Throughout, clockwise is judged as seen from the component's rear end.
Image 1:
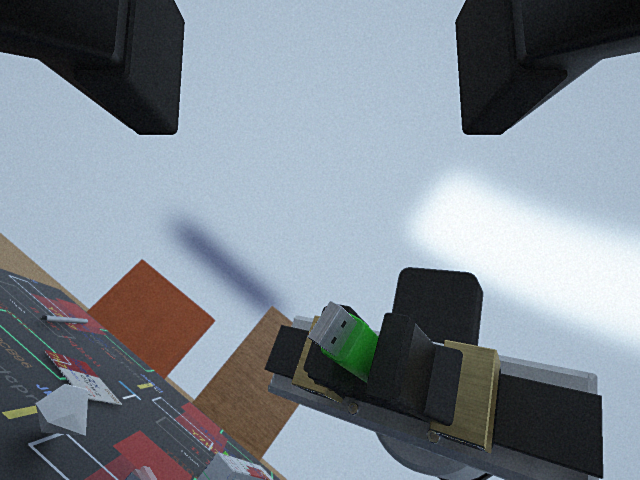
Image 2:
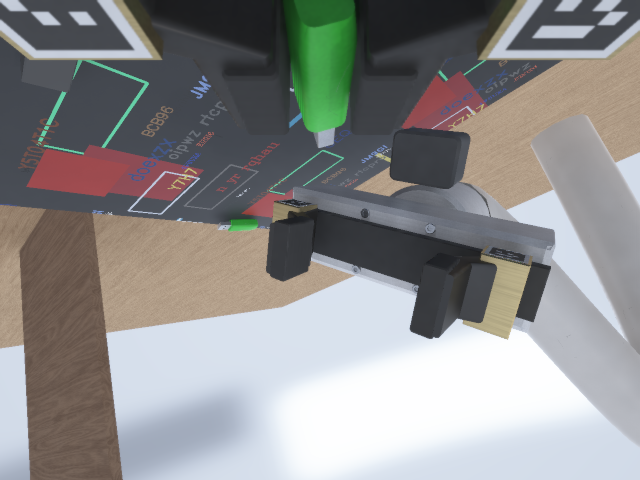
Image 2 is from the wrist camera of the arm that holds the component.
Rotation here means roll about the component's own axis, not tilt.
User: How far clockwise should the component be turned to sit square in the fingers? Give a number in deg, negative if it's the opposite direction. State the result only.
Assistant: +17
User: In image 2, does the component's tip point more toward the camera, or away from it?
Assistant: away
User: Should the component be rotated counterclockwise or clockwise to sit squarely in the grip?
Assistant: clockwise
